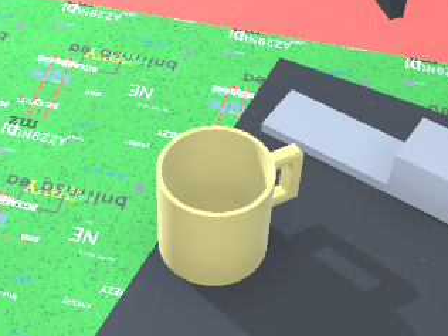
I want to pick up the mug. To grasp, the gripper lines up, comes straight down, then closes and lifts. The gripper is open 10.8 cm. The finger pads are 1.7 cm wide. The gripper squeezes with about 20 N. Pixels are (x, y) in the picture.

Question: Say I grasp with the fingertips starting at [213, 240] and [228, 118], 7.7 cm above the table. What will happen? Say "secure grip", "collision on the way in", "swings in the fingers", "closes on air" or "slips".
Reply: secure grip
